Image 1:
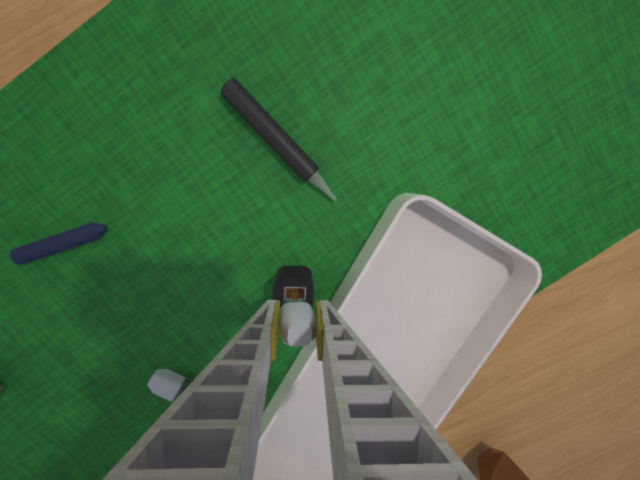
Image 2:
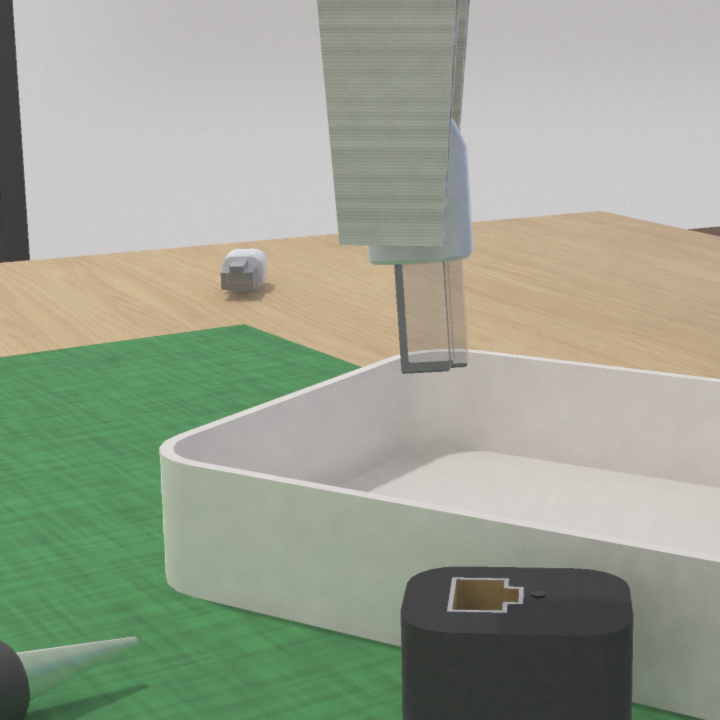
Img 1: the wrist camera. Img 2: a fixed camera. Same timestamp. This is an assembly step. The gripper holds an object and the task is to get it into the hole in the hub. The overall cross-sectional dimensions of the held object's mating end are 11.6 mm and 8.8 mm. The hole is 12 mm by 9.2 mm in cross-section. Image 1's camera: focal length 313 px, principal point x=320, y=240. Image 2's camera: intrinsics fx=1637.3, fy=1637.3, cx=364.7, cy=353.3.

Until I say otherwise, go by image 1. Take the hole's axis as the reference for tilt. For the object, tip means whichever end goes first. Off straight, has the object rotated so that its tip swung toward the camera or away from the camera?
Away from the camera
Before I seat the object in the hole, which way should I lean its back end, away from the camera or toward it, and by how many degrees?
Away from the camera, by 3.6 degrees.
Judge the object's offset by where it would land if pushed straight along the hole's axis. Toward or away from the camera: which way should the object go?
Away from the camera
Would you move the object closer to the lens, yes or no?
No
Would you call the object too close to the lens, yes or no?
Yes
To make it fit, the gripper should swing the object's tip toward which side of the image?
Right
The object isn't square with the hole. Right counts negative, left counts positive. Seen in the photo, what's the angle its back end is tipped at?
-5.2°
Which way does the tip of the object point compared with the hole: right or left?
Left
